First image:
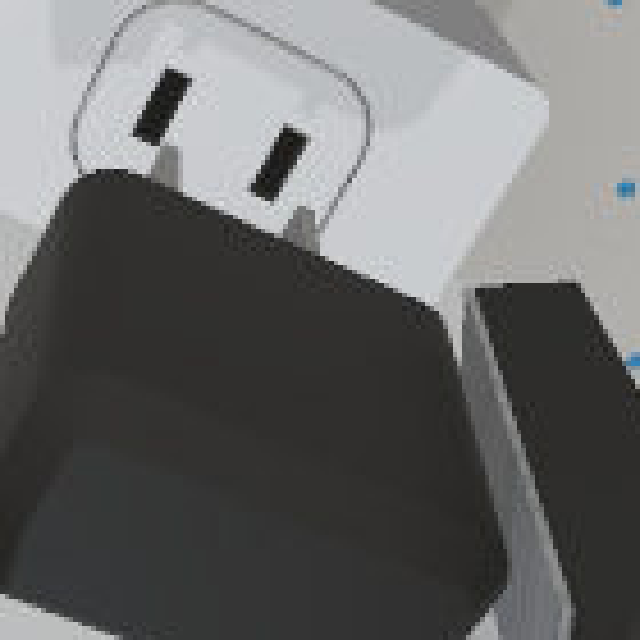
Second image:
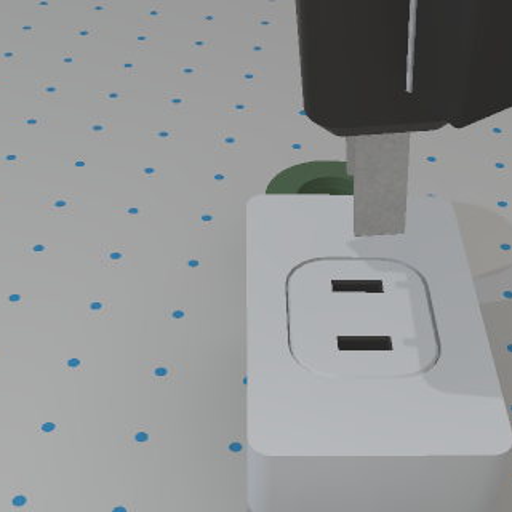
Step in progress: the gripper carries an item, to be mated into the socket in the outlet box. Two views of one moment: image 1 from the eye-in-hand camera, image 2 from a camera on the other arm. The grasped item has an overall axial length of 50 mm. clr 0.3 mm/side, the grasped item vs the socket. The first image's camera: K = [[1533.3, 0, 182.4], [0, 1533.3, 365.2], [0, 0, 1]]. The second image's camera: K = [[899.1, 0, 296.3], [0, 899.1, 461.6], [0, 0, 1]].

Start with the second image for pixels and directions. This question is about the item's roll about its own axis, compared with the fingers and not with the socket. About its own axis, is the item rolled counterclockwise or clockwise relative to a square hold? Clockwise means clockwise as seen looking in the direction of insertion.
Clockwise
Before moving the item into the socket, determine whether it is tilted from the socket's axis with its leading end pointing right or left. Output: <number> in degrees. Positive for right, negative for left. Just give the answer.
4.8
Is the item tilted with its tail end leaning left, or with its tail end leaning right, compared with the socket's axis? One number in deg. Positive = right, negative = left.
-4.8
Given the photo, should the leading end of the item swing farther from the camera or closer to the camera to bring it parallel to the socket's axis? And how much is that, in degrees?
Closer, 3.8 deg
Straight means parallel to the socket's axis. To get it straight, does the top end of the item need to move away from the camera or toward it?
Away
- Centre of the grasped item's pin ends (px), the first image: (223, 205)
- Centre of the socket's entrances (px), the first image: (220, 136)
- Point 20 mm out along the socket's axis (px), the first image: (223, 210)
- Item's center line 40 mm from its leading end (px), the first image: (233, 491)
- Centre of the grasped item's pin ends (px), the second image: (374, 202)
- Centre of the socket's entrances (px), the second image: (360, 313)
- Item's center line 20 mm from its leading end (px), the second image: (377, 53)
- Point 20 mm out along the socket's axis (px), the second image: (375, 193)
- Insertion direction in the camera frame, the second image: [-0.04, 0.65, 0.76]
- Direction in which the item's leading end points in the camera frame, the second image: [0.05, 0.61, 0.79]
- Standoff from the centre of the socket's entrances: 0.0187 m
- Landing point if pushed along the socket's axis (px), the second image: (360, 313)
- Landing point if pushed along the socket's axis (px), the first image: (220, 136)
